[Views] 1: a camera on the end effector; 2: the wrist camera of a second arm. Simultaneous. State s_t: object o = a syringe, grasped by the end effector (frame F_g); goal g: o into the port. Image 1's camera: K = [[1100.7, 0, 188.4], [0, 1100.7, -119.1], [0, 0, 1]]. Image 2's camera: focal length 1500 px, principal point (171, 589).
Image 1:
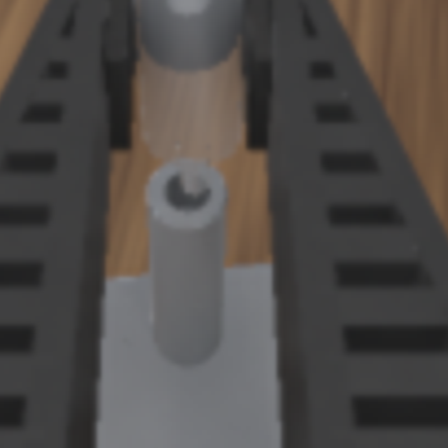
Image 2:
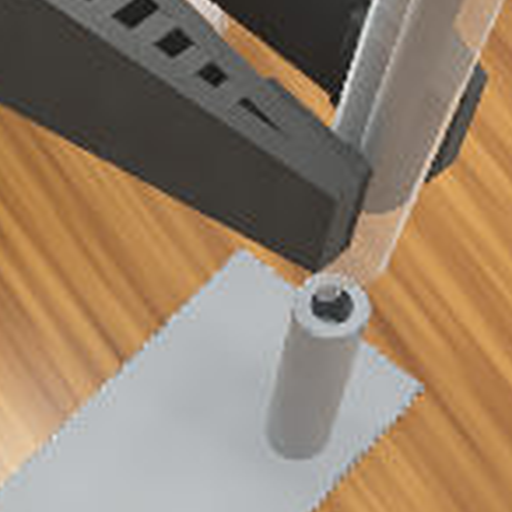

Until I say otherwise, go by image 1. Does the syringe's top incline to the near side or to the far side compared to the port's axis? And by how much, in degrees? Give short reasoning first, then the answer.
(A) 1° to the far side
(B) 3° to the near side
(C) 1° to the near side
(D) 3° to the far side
If it were straight, the syringe would be seen about 33° from end-on
It's seen about 36° from end-on
Its top leans 36 - 33 = 3° to the far side, so its tip points to the near side
Answer: D
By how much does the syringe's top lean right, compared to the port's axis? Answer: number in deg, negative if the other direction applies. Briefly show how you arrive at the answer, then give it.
Tip at (194, 183)
30 mm back along its center line: (189, 25)
If it were straight, that would be at (195, 36)
The difference has a component of 6.3 px left
At about 8.75 px/mm, that's 6.3 / 8.75 = 0.7 mm
Its top leans asin(0.7 / 30) = 1° that way, so its tip points right
Answer: -1
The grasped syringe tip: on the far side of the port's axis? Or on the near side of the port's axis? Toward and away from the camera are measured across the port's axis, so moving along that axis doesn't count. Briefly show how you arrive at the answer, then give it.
Image 1: tip at (194, 183), port at (187, 191)
Image 2: tip at (325, 291), port at (332, 305)
Let g be the gap along the axis, d the offset away from image 1's camera, and s the offset to the right in image 1
s ≈ 1.0 mm
In image 1 it looks 1.0 mm out along the axis: 0.53 g + 0.85 d - 0.01 s = 1.0
In image 2 it looks 1.6 mm out along the axis: 0.52 g - 0.44 d - 0.73 s = 1.6
Solving: g = 3.6 mm, d = -1.1 mm
Answer: Near side
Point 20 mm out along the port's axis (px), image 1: (187, 101)
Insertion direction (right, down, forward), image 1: [0.00, 0.74, 0.67]
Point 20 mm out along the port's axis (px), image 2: (354, 225)
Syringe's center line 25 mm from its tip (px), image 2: (364, 189)
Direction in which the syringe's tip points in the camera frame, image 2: [-0.10, 0.31, 0.94]
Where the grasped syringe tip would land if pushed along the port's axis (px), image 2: (322, 304)
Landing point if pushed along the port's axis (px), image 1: (194, 198)
